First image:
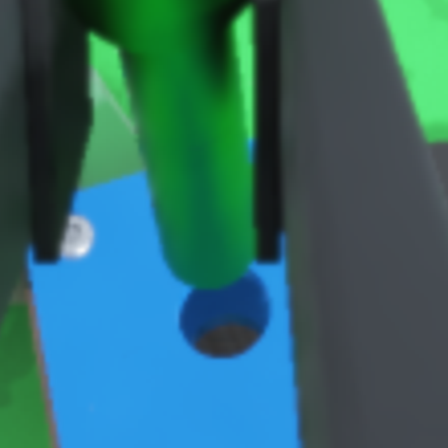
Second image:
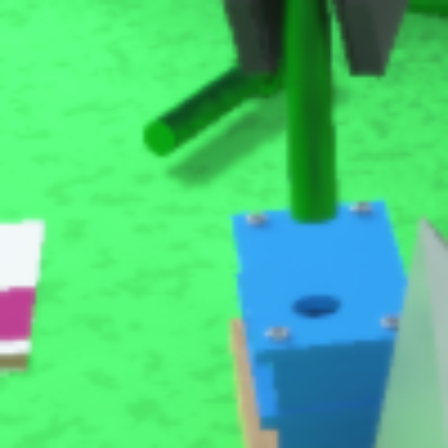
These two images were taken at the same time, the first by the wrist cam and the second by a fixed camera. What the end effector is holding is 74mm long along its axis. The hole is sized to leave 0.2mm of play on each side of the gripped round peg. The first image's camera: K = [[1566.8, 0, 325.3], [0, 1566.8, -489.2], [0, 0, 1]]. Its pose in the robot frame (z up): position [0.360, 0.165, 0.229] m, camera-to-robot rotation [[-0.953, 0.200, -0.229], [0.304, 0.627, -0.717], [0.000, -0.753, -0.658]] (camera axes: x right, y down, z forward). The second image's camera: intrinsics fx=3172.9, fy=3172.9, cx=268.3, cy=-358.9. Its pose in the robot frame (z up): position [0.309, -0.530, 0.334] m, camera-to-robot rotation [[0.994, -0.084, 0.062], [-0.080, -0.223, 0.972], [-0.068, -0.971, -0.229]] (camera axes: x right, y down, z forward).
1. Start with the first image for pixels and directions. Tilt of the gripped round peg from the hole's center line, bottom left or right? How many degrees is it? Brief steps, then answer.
Bottom at [210, 238]
30 mm back along its center line: [187, 101]
If it were straight, that would be at [194, 93]
The difference has a component of 7.8 px left
At about 10.94 px/mm, that's 7.8 / 10.94 = 0.7 mm
Its rear end leans asin(0.7 / 30) = 1° that way, so its bottom points right
Answer: Right, 1°
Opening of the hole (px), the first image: [224, 309]
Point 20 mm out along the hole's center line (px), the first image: [215, 230]
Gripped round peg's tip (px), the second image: [313, 214]
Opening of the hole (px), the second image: [316, 306]
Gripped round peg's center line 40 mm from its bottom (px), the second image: [306, 34]
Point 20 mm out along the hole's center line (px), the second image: [310, 218]
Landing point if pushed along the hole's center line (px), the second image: [320, 304]
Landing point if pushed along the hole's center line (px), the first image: [218, 318]
